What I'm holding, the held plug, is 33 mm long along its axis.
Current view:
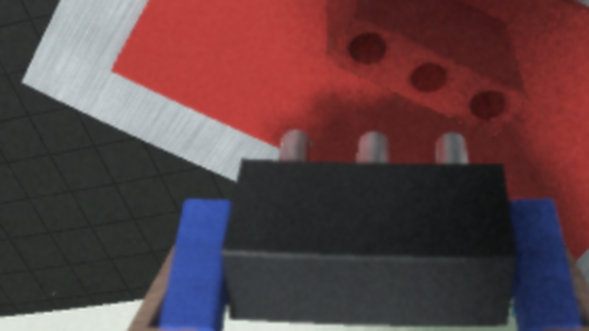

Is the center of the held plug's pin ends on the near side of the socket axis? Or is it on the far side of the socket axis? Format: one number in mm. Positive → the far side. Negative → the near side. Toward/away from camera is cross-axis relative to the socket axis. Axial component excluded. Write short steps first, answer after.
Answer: Leading end at (373, 144), socket at (429, 80)
Gap along the axis ≈ 14.6 mm
Pushed straight in, it lands at (370, 89)
Its miss has a component of 3.2 px to the far side
Scale that way ≈ 4.81 px/mm
Offset = 3.2 / 4.81 = 0.7 mm
Answer: 0.7
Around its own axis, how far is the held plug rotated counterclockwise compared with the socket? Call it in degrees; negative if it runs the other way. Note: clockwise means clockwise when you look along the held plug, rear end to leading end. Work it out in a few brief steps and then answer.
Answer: Across its leading end, its midline runs from (283, 141) to (464, 144)
Matched to the socket, that would run from (293, 104) to (450, 180)
So it's rolled about 30° counterclockwise
Answer: 30
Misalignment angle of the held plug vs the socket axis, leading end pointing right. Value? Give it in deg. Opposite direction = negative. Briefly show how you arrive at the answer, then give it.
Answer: Leading end at (373, 144)
30 mm back along its center line: (368, 278)
If it were straight, that would be at (381, 284)
The difference has a component of 12.0 px left
At about 7.67 px/mm, that's 12.0 / 7.67 = 1.6 mm
Its rear end leans asin(1.6 / 30) = 3° that way, so its leading end points right
Answer: 3
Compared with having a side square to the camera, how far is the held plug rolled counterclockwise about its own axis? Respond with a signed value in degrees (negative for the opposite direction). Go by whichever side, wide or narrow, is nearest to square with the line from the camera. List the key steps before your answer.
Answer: Across its leading end, its midline runs from (283, 141) to (464, 144)
Square to the camera, that would run from (283, 140) to (464, 146)
So it's rolled about 1° counterclockwise
Answer: 1
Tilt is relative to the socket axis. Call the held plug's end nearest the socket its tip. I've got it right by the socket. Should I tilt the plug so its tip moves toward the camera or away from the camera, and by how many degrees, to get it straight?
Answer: Tip toward the camera, 3°
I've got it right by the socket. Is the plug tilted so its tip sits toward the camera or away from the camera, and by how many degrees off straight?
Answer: Tip away from the camera, 3°
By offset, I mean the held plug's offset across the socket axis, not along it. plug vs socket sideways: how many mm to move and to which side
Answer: 9.9 mm, right
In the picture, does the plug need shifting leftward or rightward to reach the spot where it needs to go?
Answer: It needs shifting rightward.
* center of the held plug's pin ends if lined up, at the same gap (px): (437, 134)
